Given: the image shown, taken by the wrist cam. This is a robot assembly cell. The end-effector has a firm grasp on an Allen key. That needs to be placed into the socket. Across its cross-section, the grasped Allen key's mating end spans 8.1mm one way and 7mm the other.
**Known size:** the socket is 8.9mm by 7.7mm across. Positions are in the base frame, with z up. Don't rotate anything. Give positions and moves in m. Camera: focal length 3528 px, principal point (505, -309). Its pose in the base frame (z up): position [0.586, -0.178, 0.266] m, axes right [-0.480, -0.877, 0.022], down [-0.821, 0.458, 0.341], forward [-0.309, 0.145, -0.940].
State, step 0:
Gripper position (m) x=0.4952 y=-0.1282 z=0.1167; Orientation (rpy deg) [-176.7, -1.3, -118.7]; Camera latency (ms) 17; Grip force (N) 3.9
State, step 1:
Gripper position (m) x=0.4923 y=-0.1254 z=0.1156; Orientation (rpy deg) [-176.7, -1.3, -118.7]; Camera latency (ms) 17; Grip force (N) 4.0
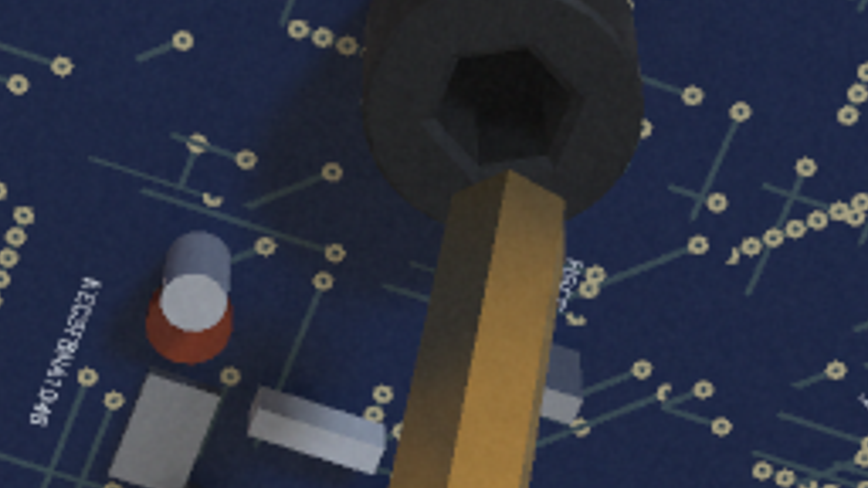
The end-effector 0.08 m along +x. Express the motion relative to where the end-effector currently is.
x=0.0800 y=0.0000 z=0.0000
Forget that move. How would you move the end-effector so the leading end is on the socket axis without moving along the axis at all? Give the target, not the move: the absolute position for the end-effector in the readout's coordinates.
x=0.4954 y=-0.1268 z=0.1156
